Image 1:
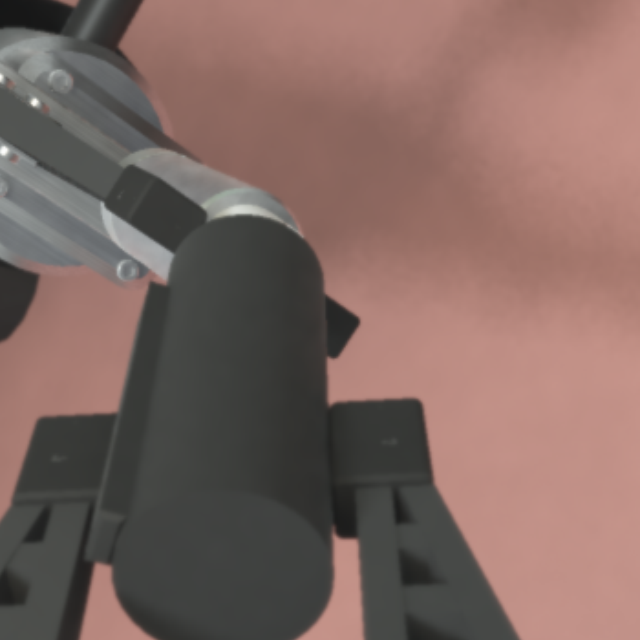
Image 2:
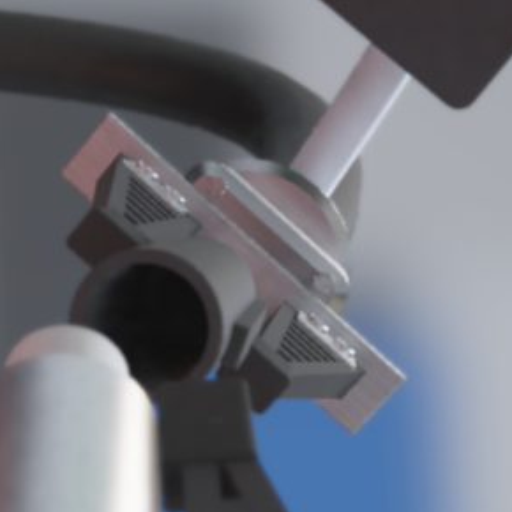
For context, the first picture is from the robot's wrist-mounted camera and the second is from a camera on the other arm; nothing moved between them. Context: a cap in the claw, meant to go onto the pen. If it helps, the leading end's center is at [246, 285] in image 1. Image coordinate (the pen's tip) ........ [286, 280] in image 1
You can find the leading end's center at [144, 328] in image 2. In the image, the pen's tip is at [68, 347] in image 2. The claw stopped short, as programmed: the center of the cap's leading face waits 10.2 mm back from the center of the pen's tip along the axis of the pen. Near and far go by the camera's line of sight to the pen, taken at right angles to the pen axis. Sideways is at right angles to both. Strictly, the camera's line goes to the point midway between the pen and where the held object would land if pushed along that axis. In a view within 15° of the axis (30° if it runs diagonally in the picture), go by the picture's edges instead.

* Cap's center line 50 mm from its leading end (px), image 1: [227, 524]
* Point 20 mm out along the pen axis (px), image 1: [344, 313]
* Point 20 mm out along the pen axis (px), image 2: [74, 269]
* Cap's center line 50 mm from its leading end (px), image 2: [192, 298]
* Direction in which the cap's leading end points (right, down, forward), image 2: [-0.12, 0.20, -0.97]
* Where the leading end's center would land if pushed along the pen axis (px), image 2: [146, 369]
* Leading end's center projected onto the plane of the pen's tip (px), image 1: [221, 270]

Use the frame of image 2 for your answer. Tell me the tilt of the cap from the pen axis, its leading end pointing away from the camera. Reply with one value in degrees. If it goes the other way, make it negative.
-24

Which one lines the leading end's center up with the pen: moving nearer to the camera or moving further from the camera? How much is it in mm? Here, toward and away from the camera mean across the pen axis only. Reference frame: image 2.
Nearer, 2.9 mm

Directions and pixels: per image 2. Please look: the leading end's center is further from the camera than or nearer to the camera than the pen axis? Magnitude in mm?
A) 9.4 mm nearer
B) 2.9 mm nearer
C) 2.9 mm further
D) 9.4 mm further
C

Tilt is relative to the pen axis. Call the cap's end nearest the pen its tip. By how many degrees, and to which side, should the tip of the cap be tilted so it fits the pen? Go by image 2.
11° to the right
